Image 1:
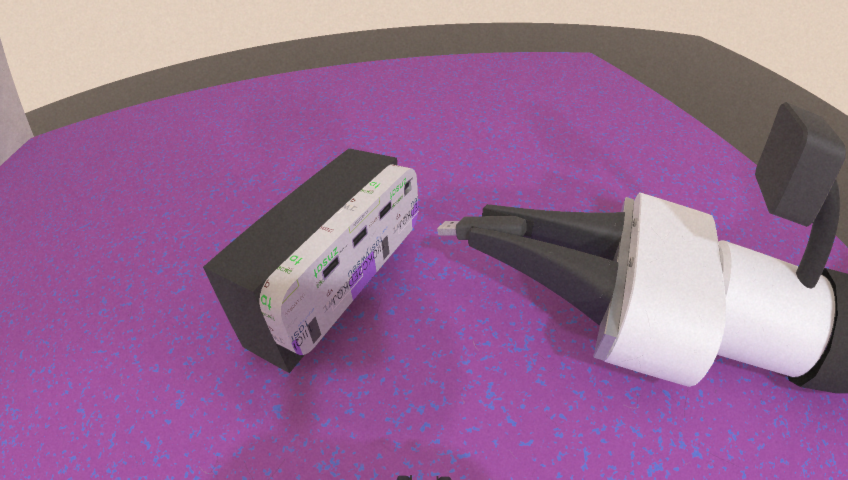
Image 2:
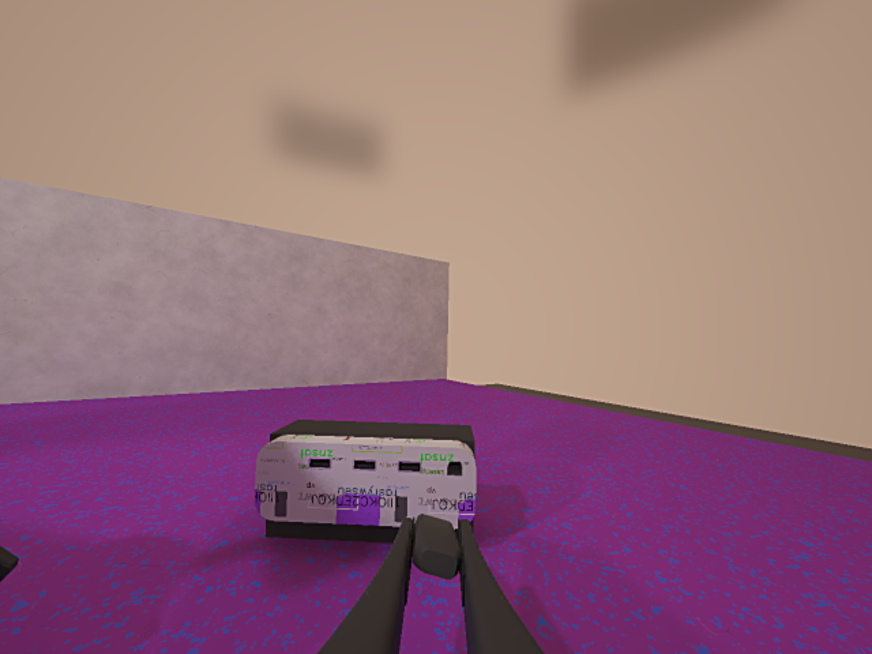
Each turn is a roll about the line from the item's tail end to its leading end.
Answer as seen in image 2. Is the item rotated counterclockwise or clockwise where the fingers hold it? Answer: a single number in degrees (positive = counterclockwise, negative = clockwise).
-14

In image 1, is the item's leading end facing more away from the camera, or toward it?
Away

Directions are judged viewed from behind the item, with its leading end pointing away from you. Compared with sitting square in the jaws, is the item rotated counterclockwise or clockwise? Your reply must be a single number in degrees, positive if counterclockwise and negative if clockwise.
-14
